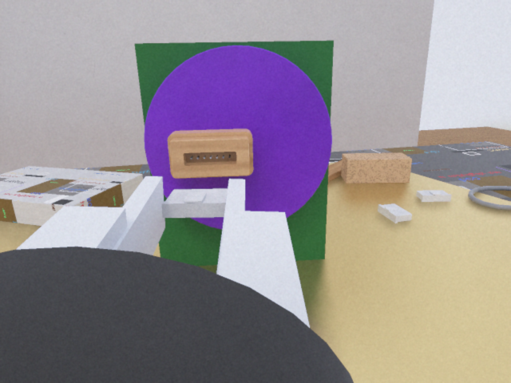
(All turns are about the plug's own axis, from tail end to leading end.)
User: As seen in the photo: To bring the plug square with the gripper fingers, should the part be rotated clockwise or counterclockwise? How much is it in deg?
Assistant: 5.3 deg clockwise
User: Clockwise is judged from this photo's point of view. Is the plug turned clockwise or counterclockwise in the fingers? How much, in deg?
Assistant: 5.3 deg counterclockwise
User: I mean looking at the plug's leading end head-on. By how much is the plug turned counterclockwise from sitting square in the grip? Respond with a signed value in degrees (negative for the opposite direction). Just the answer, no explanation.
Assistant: -5.3
